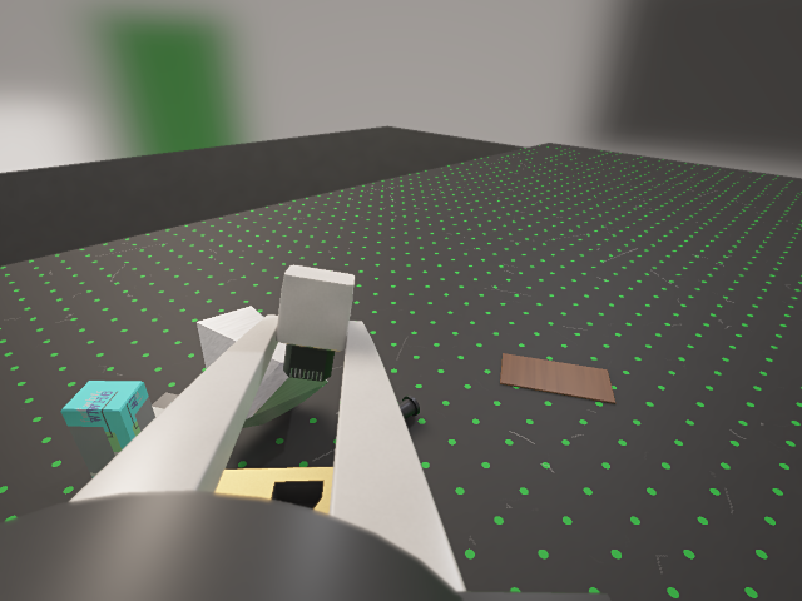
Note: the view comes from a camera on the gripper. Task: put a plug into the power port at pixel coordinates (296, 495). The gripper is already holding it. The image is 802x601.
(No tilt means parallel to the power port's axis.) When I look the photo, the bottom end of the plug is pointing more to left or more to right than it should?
left
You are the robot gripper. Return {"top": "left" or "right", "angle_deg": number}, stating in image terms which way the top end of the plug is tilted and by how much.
{"top": "right", "angle_deg": 13}
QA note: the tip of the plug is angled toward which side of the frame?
Left
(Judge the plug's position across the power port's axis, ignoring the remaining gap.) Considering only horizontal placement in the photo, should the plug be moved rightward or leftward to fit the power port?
It should be moved leftward.
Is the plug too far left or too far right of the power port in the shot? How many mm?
Right, 9 mm
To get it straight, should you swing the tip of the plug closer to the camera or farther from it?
farther
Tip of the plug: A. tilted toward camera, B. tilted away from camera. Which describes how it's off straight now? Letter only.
A
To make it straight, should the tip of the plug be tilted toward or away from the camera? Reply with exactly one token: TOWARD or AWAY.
AWAY
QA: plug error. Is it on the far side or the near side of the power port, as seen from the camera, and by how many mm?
Far side, 25 mm
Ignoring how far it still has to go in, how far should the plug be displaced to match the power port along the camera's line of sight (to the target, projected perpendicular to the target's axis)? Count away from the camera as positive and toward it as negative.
-25 mm
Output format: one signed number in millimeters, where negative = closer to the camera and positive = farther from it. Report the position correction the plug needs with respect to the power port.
-25
